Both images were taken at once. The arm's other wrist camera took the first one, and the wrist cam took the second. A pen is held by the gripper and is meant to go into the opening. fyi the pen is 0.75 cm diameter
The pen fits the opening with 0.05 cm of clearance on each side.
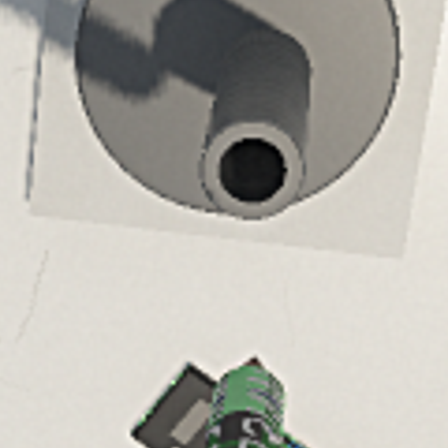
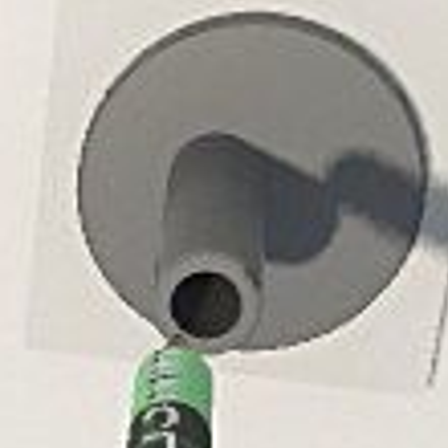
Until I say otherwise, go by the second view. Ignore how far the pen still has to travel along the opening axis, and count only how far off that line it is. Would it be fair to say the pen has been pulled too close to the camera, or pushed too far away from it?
pulled
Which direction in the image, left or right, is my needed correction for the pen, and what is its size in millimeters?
Right, 2.6 mm
